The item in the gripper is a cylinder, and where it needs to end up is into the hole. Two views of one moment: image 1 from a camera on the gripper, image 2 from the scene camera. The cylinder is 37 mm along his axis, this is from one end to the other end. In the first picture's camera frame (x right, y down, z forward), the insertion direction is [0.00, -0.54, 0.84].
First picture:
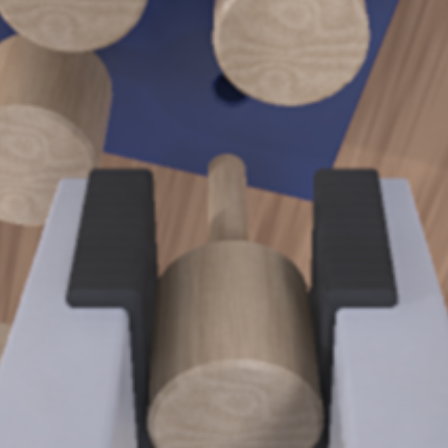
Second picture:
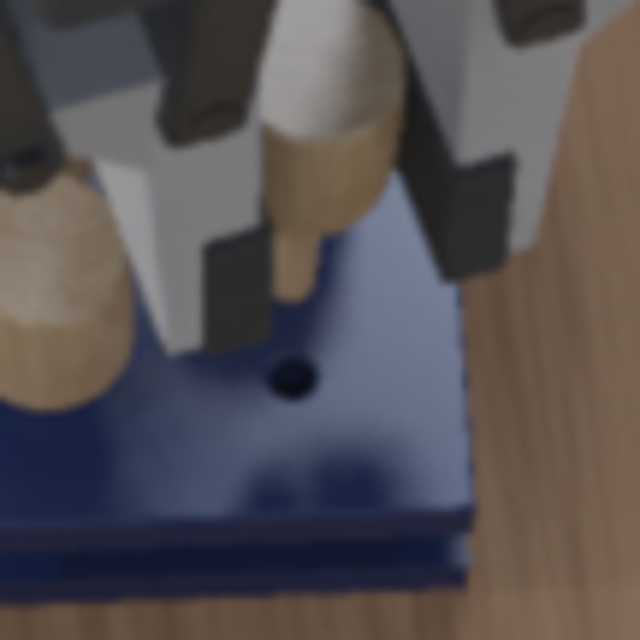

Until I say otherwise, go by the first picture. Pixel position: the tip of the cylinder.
(226, 169)
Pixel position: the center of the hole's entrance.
(232, 89)
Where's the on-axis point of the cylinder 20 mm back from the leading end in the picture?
(231, 293)
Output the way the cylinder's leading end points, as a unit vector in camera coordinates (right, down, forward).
[-0.04, -0.55, 0.83]
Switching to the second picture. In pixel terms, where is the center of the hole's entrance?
(292, 376)
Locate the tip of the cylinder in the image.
(289, 279)
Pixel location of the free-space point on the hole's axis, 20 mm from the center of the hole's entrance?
(297, 268)
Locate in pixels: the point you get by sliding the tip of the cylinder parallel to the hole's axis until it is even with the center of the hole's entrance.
(285, 373)
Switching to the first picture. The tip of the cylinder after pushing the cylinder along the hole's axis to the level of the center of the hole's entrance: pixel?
(228, 85)
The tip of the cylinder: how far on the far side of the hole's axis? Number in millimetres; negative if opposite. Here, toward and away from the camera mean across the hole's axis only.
-0.4
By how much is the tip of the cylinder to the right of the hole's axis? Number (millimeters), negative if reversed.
-0.5
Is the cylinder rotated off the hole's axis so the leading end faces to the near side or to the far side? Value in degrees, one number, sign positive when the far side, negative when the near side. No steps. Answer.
-1
